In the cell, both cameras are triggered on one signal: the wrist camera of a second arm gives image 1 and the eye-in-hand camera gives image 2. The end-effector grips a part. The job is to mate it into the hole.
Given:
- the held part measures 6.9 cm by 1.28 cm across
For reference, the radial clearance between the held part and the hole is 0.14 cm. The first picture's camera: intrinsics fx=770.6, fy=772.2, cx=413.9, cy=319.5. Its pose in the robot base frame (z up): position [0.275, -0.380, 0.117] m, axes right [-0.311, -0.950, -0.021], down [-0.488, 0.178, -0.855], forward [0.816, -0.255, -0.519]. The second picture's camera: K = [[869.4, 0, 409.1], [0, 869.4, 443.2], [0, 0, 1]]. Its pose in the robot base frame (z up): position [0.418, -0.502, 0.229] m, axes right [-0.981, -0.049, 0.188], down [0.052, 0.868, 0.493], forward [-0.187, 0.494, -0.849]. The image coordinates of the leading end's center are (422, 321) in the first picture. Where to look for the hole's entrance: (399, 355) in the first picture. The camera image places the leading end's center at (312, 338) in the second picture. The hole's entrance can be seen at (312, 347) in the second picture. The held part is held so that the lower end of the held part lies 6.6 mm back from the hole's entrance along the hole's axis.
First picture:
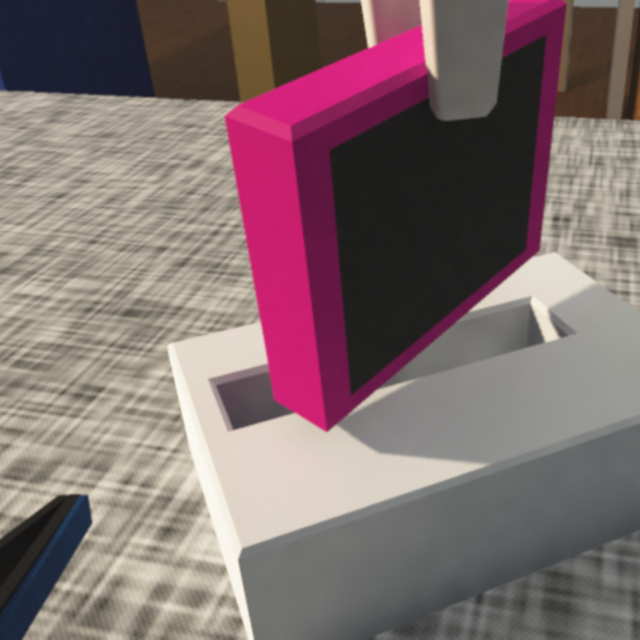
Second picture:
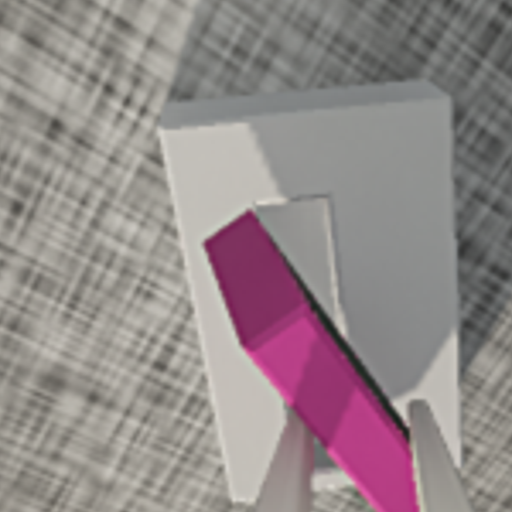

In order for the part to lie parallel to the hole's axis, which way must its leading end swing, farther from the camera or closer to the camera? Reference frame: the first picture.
closer
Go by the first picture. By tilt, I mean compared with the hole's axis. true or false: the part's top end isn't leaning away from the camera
true
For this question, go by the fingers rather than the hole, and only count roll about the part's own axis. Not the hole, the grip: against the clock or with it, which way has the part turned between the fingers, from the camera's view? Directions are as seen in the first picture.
against
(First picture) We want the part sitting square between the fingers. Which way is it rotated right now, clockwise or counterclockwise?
Right now it's rotated counterclockwise, by 27°.
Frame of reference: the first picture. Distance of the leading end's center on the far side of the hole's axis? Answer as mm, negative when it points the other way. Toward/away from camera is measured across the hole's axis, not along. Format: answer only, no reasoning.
2.0
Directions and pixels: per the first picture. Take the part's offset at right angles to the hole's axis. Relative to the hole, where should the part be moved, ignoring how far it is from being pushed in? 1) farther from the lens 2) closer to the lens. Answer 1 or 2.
2
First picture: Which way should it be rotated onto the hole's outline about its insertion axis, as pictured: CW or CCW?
CW
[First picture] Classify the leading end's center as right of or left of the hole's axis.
right
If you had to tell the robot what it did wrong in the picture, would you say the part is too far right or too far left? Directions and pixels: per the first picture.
I'd say it's too far right.
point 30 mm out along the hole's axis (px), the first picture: (394, 218)
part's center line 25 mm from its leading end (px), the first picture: (421, 214)
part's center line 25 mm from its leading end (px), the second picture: (338, 387)
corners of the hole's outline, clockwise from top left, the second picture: (258, 206), (328, 198), (356, 466), (298, 474)
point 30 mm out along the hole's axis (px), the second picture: (324, 403)
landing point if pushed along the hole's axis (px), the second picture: (309, 328)
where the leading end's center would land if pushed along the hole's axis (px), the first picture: (422, 349)
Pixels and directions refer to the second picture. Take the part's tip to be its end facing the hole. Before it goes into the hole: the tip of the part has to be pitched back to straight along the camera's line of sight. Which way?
Away from the lens
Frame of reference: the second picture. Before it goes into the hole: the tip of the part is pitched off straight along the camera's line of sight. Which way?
Toward the lens
